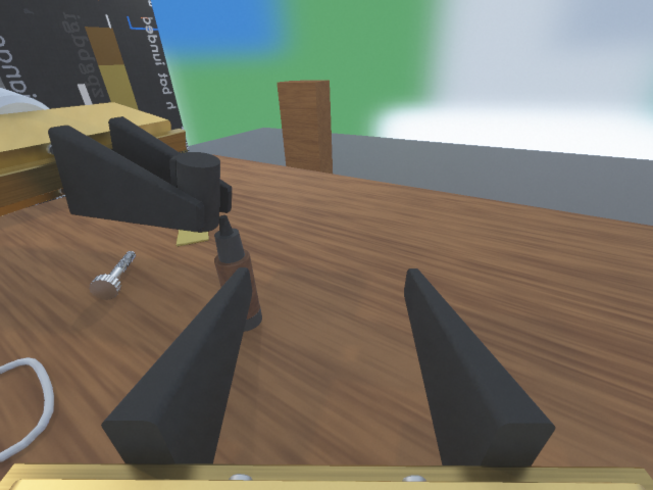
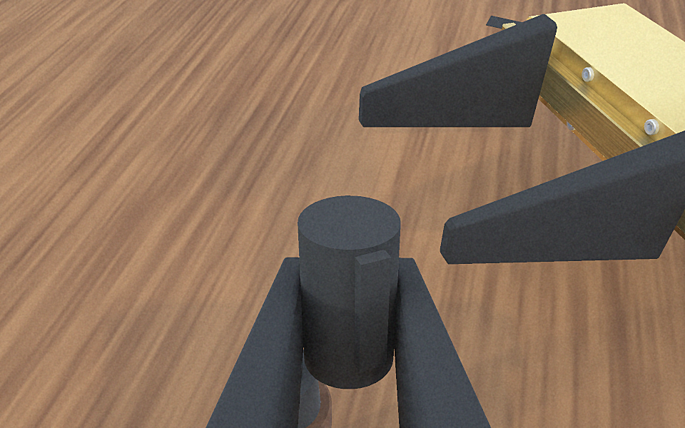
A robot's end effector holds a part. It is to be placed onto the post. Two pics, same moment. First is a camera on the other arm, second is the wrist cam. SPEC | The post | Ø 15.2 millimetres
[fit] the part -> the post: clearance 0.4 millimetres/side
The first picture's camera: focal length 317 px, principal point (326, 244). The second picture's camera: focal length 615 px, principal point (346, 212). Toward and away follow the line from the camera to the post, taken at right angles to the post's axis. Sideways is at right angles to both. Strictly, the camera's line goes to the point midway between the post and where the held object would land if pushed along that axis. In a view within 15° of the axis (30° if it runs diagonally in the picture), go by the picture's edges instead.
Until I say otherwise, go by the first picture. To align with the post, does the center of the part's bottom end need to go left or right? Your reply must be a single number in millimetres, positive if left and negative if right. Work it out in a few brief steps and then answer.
Lower end at (199, 222), post at (222, 216)
Gap along the axis ≈ 2.5 mm
Pushed straight on, it lands at (201, 227)
Its miss has a component of 23.7 px left
Scale that way ≈ 1.95 px/mm
Offset = 23.7 / 1.95 = 12.2 mm
Final answer: -12.2
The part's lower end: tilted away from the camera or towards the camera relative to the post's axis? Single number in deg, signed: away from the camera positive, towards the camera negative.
9
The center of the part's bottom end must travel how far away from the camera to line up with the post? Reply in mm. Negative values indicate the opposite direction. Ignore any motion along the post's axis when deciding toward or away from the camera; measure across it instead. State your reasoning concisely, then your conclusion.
The first picture: lower end at (199, 222), post at (222, 216)
The second picture: lower end at (348, 356), post at (285, 346)
Let g be the gap along the axis, d the offset away from the first picture's camera, and s the offset to the right in the first picture
s ≈ -12.2 mm
In the first picture it looks -0.9 mm out along the axis: 0.92 g + 0.39 d + 0.01 s = -0.9
In the second picture it looks 13.3 mm across the axis (right is positive): -0.83 d - 0.55 s = 13.3
Solving: g = 2.5 mm, d = -7.9 mm
Final answer: 7.9
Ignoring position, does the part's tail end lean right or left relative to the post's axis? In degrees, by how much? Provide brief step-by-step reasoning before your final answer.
Lower end at (199, 222)
30 mm back along its center line: (198, 168)
If it were straight, that would be at (184, 165)
The difference has a component of 13.5 px right
At about 2.26 px/mm, that's 13.5 / 2.26 = 6.0 mm
Its tail end leans asin(6.0 / 30) = 12° that way, so its lower end points left
Final answer: 12 degrees right
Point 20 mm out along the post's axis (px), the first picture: (214, 182)
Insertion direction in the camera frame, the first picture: [0.05, 0.87, 0.50]
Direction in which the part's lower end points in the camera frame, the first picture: [-0.20, 0.82, 0.54]
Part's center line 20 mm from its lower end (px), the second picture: (349, 282)
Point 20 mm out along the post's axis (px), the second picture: (280, 291)
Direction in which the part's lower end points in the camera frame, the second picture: [0.00, 0.86, 0.51]
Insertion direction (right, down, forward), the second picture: [-0.02, 0.70, 0.71]
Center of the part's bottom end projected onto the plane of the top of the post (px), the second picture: (348, 362)
